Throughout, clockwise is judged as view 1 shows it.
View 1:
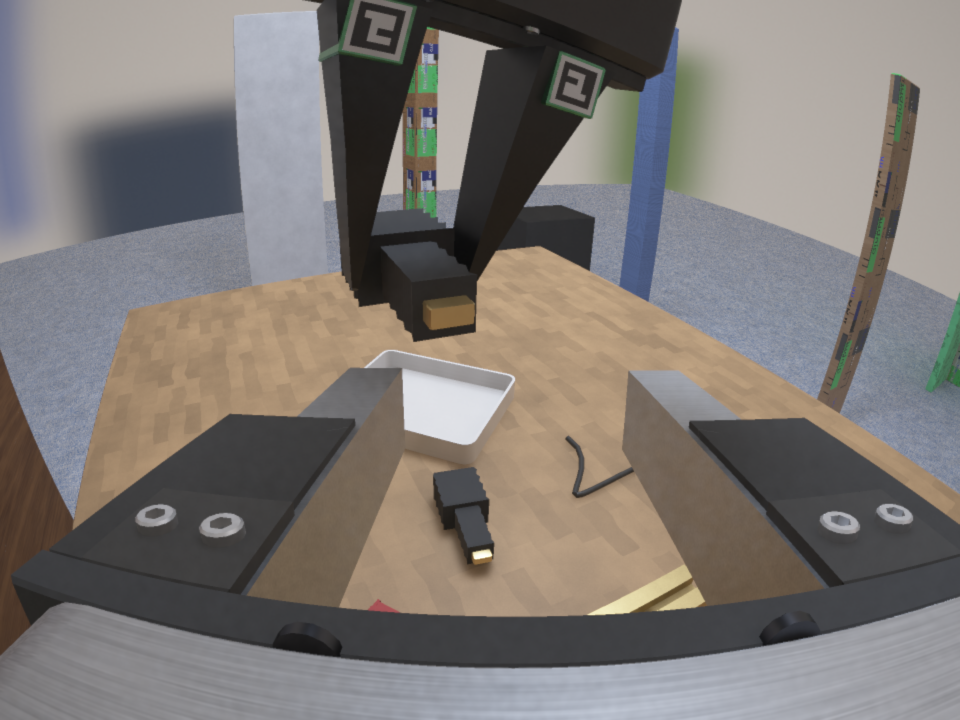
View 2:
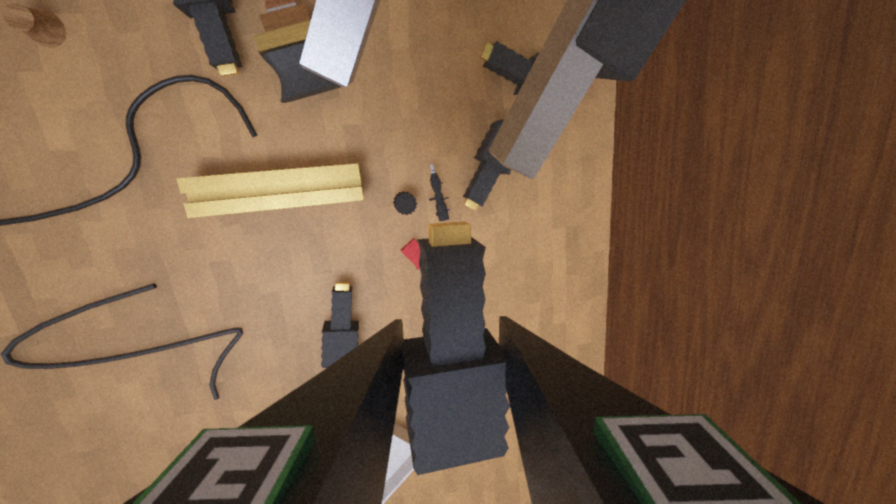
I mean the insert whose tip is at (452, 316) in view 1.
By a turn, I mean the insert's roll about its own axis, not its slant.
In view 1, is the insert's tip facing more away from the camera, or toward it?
toward

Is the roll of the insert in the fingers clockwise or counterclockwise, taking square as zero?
counterclockwise
